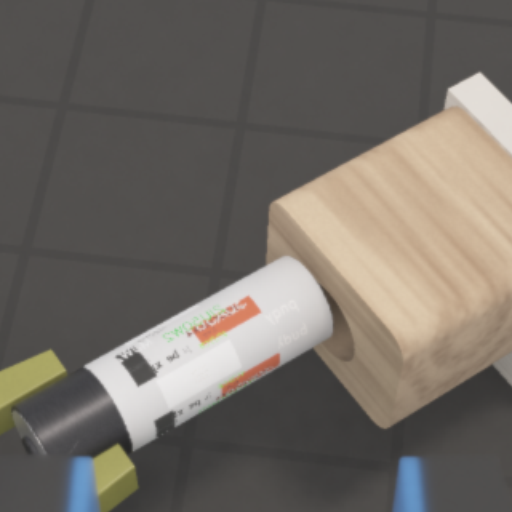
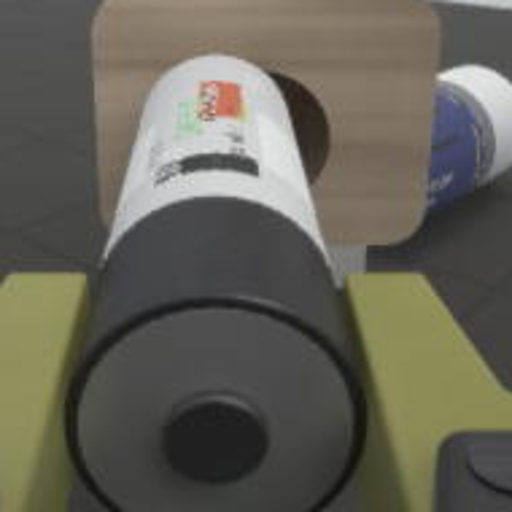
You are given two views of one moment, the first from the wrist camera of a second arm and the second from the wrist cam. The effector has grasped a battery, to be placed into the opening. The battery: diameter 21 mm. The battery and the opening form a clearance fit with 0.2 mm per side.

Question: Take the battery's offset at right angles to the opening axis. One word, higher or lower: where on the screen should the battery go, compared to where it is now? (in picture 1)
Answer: lower
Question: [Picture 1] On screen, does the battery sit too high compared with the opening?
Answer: Yes
